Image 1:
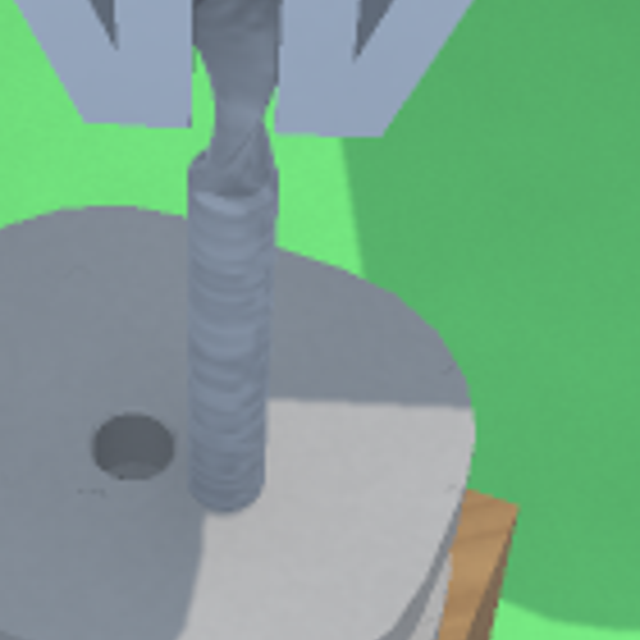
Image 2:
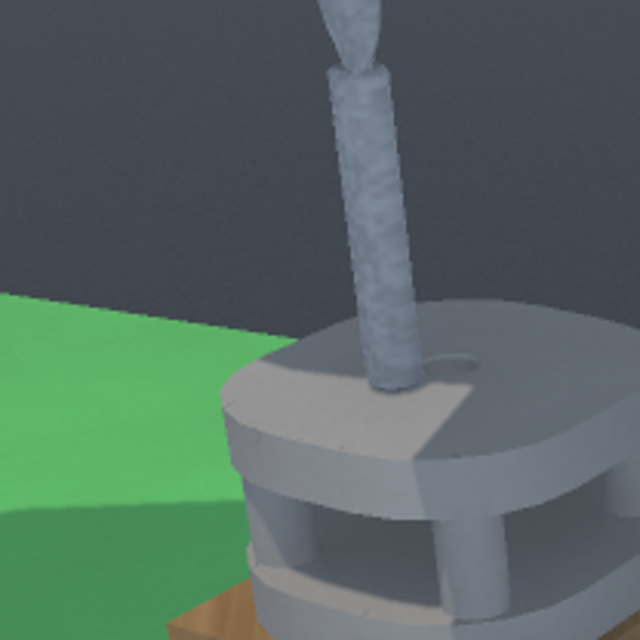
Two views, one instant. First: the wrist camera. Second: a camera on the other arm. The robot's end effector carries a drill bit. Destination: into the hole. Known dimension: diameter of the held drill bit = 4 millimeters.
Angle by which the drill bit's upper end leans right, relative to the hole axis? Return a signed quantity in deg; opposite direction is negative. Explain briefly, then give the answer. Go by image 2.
Leading end at (395, 383)
20 mm back along its center line: (363, 113)
If it were straight, that would be at (362, 113)
The difference has a component of 0.7 px right
At about 14.82 px/mm, that's 0.7 / 14.82 = 0.0 mm
Its upper end leans asin(0.0 / 20) = 0° that way
So: 0
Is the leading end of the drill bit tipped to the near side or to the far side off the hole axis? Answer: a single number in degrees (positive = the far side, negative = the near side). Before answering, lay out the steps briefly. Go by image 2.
Leading end at (395, 383)
20 mm back along its center line: (363, 113)
If it were straight, that would be at (362, 113)
The difference has a component of 0.2 px to the far side
At about 3.73 px/mm, that's 0.2 / 3.73 = 0.1 mm
Its upper end leans asin(0.1 / 20) = 0° that way
So: 0
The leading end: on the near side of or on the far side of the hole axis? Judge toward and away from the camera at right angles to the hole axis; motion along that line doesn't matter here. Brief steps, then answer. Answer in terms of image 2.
Image 2: leading end at (395, 383), hole at (449, 364)
Image 1: leading end at (225, 483), hole at (133, 443)
Let g be the gap along the axis, d the offset away from image 2's camera, and s the offset to the right in image 2
s ≈ -4.1 mm
In image 2 it looks -1.2 mm out along the axis: 0.94 g + 0.35 d = -1.2
In image 1 it looks 4.7 mm across the axis (right is positive): -0.95 d - 0.3 s = 4.7
Solving: g = 0.1 mm, d = -3.7 mm
So: near side
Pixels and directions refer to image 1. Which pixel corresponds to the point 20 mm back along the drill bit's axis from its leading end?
(232, 221)
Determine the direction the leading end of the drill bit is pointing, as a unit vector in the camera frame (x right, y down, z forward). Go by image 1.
[-0.07, 0.45, 0.89]
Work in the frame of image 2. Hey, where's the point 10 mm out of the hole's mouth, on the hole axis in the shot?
(435, 236)
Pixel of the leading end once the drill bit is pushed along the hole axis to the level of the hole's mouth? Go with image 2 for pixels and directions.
(396, 385)
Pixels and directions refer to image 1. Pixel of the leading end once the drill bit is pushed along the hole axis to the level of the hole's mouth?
(225, 485)
